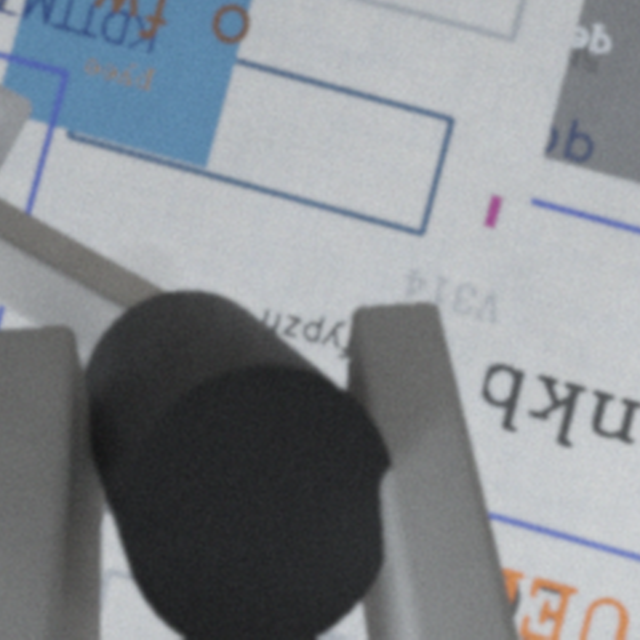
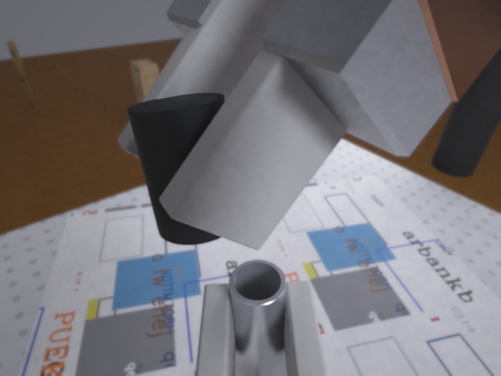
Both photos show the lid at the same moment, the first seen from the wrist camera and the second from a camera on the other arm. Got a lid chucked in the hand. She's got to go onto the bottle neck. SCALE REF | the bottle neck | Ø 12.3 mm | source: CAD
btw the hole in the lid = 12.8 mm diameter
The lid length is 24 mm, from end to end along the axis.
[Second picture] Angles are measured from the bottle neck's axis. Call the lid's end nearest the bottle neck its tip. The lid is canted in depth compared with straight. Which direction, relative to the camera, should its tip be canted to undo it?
Away from the camera
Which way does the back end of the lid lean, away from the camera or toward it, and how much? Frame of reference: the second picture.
Away from the camera, 12 degrees.
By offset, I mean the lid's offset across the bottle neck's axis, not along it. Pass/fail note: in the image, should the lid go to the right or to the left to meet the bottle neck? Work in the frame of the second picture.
To the right
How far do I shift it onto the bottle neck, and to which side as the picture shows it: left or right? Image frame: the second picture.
10.5 mm to the right
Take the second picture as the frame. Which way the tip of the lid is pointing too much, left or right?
It points too much to the right.
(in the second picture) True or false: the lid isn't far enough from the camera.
False
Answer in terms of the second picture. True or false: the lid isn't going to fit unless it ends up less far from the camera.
True
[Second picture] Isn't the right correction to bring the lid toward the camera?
Yes
